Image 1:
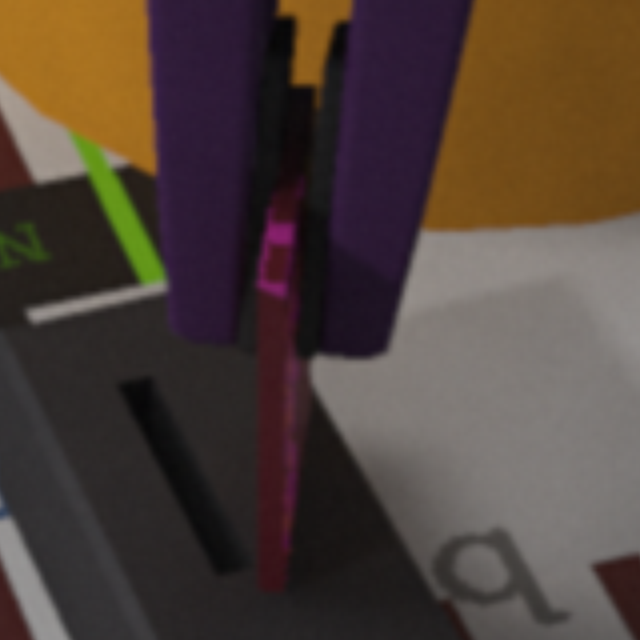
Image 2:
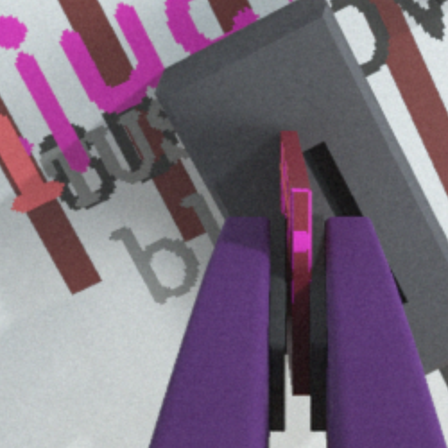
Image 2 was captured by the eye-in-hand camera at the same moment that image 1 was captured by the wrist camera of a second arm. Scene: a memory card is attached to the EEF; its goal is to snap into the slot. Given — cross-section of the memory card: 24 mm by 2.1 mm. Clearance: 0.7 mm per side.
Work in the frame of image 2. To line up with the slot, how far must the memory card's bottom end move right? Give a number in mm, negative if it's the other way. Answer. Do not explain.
+8.7

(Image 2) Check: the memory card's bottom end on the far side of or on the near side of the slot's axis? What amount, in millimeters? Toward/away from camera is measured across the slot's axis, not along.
Near side, 2.8 mm

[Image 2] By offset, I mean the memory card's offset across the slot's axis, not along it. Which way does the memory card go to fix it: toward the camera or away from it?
Away from the camera, 2.8 mm.

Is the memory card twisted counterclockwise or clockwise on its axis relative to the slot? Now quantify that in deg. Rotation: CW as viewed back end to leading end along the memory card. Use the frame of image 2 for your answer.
Clockwise, 27°

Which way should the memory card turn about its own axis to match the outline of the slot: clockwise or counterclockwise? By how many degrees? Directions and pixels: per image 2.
Counterclockwise, 27°

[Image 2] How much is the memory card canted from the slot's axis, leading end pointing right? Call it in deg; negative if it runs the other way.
-2

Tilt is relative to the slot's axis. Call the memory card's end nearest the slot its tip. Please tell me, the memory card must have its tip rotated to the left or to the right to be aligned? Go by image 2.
To the right.

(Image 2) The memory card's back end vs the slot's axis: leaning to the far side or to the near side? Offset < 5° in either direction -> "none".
none
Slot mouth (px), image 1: [183, 472]
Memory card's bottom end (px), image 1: [285, 491]
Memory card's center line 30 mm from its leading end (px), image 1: [288, 202]
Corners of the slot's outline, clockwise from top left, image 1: [115, 383], [152, 374], [254, 566], [216, 576]
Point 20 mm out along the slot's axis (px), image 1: [185, 285]
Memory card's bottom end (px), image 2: [288, 218]
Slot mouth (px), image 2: [355, 228]
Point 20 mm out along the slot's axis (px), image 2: [366, 276]
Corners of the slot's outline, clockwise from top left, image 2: [301, 152], [324, 140], [408, 302], [386, 313]
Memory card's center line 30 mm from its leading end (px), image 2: [300, 290]
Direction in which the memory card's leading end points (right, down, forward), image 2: [-0.05, -0.28, 0.96]
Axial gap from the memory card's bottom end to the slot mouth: 0.3 mm
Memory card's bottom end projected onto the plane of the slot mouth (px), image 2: [288, 218]
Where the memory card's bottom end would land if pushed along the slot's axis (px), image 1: [285, 494]

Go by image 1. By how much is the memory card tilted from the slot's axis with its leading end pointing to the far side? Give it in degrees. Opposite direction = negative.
+1
